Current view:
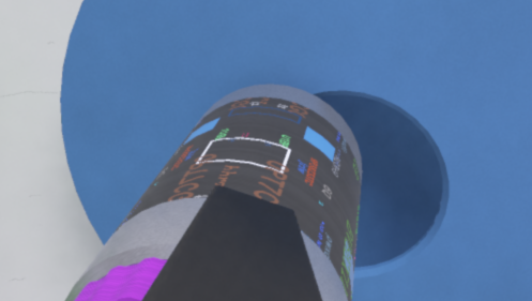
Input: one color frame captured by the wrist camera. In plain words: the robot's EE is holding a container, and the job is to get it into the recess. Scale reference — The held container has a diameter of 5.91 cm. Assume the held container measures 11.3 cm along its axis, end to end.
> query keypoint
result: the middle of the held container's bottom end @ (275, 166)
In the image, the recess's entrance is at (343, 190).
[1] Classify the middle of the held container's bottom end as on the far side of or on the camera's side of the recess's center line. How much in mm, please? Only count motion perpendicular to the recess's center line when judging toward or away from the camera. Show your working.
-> Leading end at (275, 166), recess at (343, 190)
Gap along the axis ≈ 3.6 mm
Pushed straight in, it lands at (277, 162)
Its miss has a component of 1.4 px towards the camera
Scale that way ≈ 2.59 px/mm
Offset = 1.4 / 2.59 = 0.5 mm
Final answer: camera's side, 0.5 mm
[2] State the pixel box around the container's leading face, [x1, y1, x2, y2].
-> [197, 88, 356, 236]
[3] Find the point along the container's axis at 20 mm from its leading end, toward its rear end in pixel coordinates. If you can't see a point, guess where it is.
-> (265, 192)
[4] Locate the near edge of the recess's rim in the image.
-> (381, 104)
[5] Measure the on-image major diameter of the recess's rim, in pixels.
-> 195 px
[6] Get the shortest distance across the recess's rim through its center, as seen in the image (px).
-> 174 px
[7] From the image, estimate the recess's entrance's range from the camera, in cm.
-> 21.7 cm
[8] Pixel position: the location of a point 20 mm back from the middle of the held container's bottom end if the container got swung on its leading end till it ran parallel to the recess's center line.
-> (261, 191)
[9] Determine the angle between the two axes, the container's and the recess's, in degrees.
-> 4°
